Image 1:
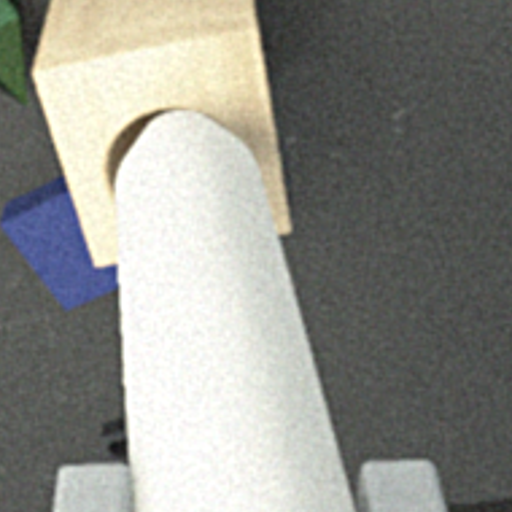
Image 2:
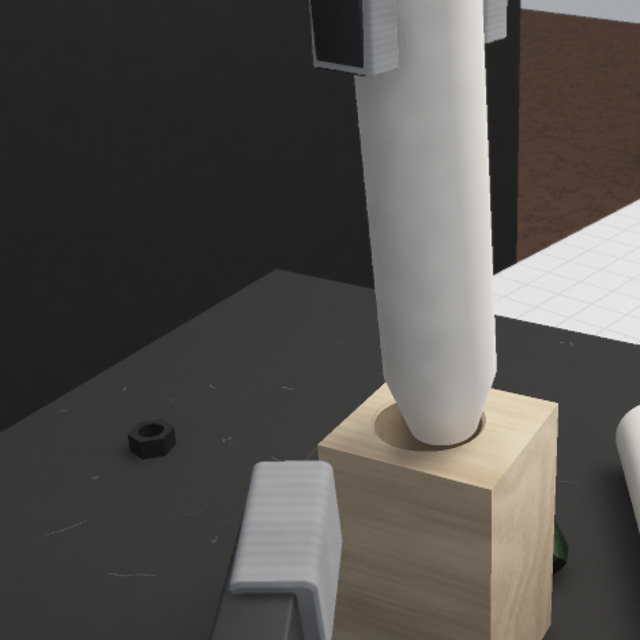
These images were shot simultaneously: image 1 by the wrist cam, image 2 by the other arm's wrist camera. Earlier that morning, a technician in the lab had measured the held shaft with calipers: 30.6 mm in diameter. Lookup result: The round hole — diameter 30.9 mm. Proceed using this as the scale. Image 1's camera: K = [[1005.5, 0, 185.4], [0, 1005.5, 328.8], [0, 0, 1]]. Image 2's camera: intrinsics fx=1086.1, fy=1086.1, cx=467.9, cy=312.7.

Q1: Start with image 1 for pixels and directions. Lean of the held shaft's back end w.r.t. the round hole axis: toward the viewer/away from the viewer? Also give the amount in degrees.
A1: 0°
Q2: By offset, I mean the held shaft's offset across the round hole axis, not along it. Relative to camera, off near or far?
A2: Near
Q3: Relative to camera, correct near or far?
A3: Far
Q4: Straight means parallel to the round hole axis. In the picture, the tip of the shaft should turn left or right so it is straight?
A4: right
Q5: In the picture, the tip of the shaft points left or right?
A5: left
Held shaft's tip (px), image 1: (181, 148)
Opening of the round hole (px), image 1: (173, 172)
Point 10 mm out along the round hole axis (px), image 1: (173, 194)
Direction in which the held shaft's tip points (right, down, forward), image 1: [-0.08, -0.62, 0.78]
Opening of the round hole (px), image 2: (428, 420)
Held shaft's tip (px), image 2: (443, 425)
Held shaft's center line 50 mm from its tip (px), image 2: (432, 265)
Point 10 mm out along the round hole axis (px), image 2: (427, 389)
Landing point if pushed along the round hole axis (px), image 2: (444, 431)
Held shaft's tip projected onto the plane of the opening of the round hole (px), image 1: (181, 144)
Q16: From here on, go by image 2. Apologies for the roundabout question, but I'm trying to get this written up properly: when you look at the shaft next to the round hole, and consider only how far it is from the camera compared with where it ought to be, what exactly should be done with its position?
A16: Move it farther from the camera
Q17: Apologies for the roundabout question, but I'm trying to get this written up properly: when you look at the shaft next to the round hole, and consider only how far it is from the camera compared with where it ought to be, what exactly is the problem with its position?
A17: It's too close to the camera
